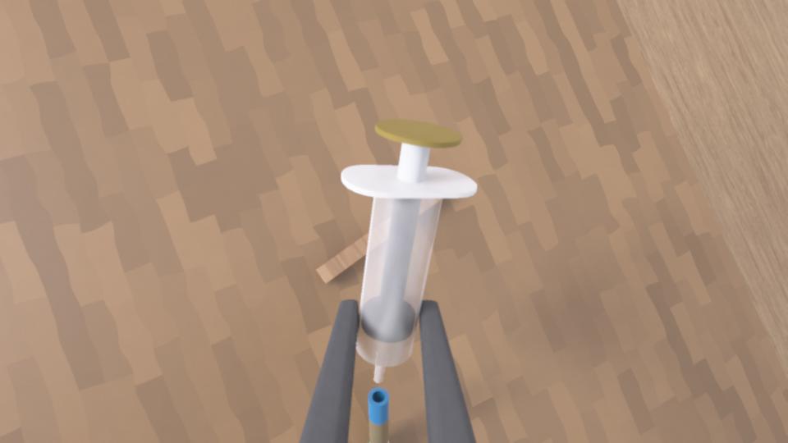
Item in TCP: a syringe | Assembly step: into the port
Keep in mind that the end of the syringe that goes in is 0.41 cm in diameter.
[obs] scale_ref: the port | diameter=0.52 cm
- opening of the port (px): (378, 396)
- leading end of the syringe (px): (378, 379)
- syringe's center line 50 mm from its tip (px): (395, 271)
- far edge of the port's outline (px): (378, 390)
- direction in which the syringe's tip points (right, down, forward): [-0.14, 0.90, 0.42]
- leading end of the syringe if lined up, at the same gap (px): (378, 382)
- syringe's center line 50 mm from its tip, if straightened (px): (376, 283)
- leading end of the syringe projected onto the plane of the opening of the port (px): (378, 394)
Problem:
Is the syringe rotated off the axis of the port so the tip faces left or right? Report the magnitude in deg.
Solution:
left, 7.5°
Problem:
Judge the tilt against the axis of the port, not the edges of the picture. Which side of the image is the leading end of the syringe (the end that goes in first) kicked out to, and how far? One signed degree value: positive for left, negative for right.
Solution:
7.5°
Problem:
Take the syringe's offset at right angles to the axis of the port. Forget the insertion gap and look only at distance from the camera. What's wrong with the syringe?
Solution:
Too far from the camera.
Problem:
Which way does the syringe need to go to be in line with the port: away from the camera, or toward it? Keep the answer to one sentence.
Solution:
It needs to go toward the camera.
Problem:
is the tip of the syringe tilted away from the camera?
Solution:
no
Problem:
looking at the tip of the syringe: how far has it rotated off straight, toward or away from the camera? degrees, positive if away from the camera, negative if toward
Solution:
-7.7°
